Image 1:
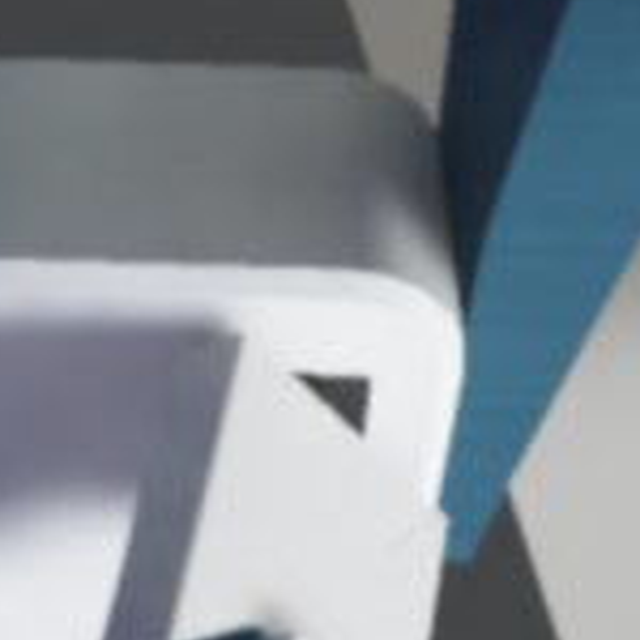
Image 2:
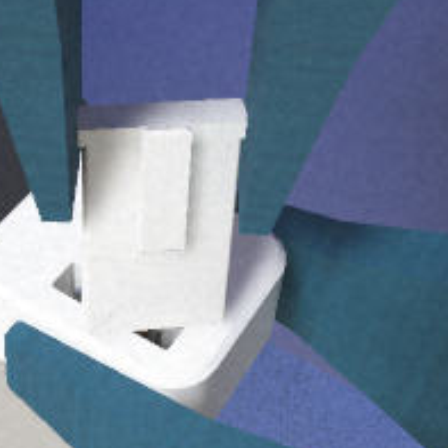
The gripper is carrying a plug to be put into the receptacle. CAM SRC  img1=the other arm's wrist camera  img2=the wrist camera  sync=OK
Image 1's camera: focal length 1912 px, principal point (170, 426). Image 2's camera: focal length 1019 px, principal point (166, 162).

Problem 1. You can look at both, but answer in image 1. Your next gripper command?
Swing the plug's back end 12° right and 6° to the near side, pivoting on its leading end. Roll it 41° clockwise, as seen from its back end. Shift the plug 4.9 mm to the far side. Then push it straight in.
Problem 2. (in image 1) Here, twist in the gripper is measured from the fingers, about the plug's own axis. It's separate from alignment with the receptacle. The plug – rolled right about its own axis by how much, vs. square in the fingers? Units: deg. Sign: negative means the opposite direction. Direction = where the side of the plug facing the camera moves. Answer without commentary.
-12
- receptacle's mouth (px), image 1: (310, 487)
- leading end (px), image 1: (316, 436)
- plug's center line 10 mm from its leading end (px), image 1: (280, 610)
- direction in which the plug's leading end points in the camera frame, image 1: [0.21, -0.80, 0.56]
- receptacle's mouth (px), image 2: (118, 304)
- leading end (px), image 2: (152, 318)
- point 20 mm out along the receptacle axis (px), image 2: (120, 196)
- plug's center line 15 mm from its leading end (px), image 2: (157, 218)
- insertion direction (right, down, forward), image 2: [-0.05, 0.69, 0.72]
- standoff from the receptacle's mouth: 0.9 mm
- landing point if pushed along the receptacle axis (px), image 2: (152, 322)
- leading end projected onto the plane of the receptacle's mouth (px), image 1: (315, 423)
